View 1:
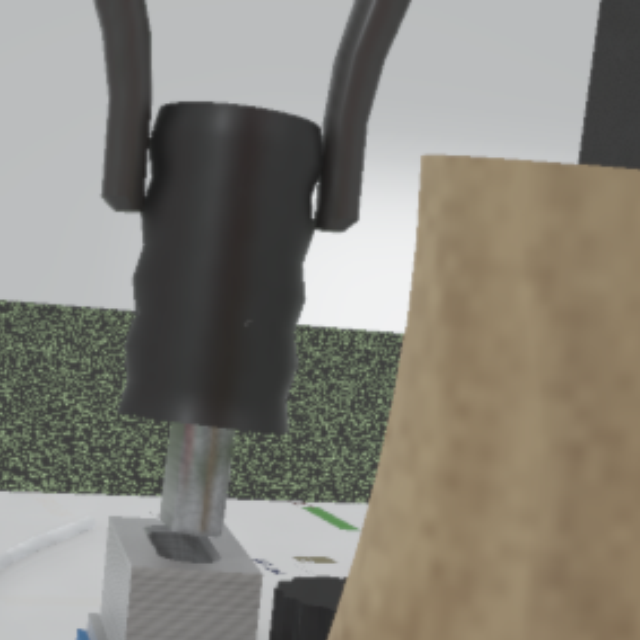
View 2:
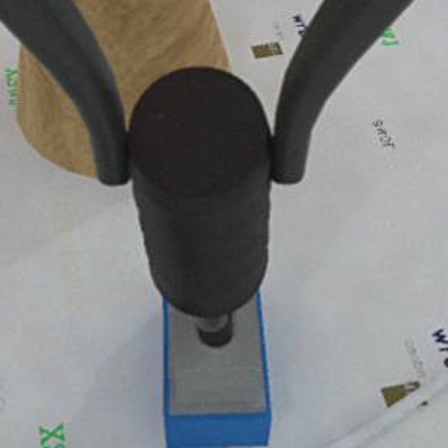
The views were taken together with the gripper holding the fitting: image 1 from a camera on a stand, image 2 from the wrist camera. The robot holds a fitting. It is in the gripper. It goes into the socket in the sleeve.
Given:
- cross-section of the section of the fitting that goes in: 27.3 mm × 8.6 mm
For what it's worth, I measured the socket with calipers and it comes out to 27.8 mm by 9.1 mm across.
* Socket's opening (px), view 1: [181, 543]
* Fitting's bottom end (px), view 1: [189, 527]
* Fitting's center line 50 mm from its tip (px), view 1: [225, 232]
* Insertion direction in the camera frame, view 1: [-0.10, 0.97, 0.20]
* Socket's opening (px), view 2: [214, 297]
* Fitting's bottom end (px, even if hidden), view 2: [210, 284]
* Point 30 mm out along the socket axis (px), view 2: [214, 231]
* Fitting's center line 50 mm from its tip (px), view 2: [201, 181]
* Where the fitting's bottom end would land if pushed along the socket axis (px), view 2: [210, 290]
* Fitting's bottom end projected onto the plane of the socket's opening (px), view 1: [187, 546]
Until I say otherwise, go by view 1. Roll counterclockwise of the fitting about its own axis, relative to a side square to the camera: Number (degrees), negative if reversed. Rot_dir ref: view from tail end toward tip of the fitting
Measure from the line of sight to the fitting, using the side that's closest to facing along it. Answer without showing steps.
7
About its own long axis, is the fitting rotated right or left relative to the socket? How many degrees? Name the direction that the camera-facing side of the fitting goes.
Left, 2 deg
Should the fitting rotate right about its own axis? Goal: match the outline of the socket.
Yes
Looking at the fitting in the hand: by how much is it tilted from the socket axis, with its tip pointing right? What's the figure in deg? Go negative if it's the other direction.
-1
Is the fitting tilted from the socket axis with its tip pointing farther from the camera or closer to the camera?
Closer
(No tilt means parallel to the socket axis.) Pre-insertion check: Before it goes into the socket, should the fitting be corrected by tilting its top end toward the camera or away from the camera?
Its top end should be tilted 6° toward the camera.
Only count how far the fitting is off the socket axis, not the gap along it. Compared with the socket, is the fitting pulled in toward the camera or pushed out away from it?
Pulled in
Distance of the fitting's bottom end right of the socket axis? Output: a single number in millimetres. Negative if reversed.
1.1
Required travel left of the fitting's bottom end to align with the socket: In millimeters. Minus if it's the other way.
1.1
